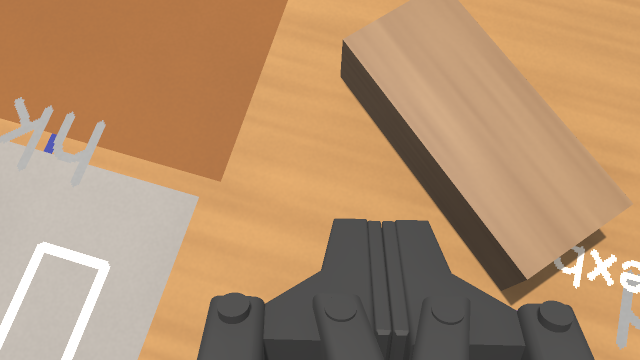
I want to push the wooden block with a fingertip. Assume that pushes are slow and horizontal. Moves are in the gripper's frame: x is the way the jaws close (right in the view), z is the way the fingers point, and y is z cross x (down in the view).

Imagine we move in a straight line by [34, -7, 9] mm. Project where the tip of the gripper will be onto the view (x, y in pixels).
[557, 196]

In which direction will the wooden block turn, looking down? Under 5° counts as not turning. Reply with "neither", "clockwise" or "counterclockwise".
counterclockwise
